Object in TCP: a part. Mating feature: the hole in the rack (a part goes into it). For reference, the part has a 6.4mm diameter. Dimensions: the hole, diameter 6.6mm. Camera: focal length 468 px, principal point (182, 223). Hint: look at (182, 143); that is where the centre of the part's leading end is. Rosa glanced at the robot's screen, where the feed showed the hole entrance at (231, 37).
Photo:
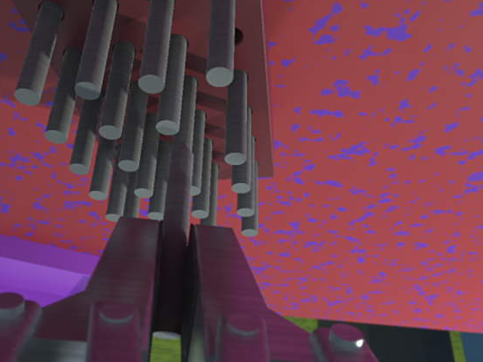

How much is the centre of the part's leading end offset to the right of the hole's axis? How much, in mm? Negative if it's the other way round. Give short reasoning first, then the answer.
Leading end at (182, 143), hole at (231, 37)
Gap along the axis ≈ 37.7 mm
Pushed straight in, it lands at (190, 43)
Its miss has a component of 39.6 px to the left
Scale that way ≈ 3.31 px/mm
Offset = 39.6 / 3.31 = 12.0 mm
Answer: -12.0
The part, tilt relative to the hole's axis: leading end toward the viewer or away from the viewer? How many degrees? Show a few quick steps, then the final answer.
Leading end at (182, 143)
50 mm back along its center line: (167, 327)
If it were straight, that would be at (167, 327)
The difference has a component of 0.0 px toward the viewer
At about 1.17 px/mm, that's 0.0 / 1.17 = 0.0 mm
Its tail end leans asin(0.0 / 50) = 0° that way
Answer: 0 deg
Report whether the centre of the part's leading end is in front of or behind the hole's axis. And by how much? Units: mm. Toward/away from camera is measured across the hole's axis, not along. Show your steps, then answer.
Leading end at (182, 143), hole at (231, 37)
Gap along the axis ≈ 37.7 mm
Pushed straight in, it lands at (190, 43)
Its miss has a component of 7.7 px away from the viewer
Scale that way ≈ 2.66 px/mm
Offset = 7.7 / 2.66 = 2.9 mm
Answer: 2.9 mm behind
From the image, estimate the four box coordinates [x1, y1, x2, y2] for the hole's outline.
[219, 28, 242, 46]
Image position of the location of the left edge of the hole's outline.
(219, 36)
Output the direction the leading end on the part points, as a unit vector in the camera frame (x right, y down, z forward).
[0.07, -0.89, 0.45]
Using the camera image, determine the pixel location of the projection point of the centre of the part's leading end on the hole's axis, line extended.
(227, 139)
